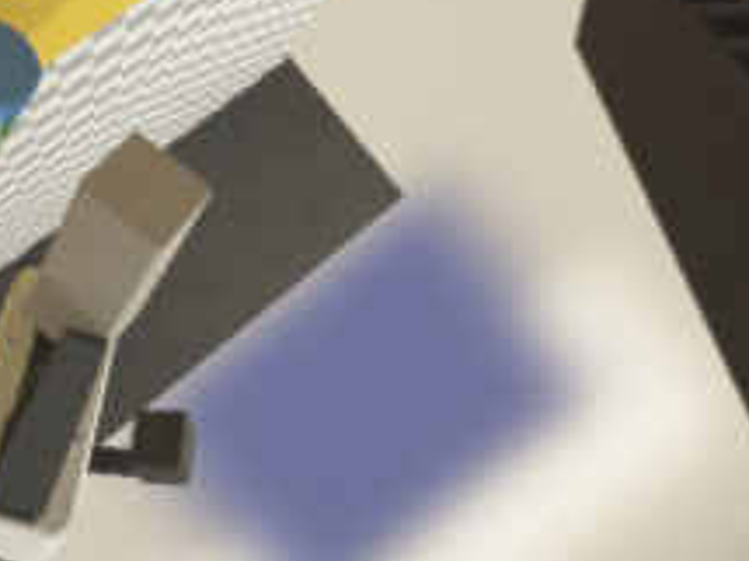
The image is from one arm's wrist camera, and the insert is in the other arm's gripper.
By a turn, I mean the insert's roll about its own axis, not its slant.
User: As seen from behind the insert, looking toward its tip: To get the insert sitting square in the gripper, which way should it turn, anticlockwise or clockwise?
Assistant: Clockwise
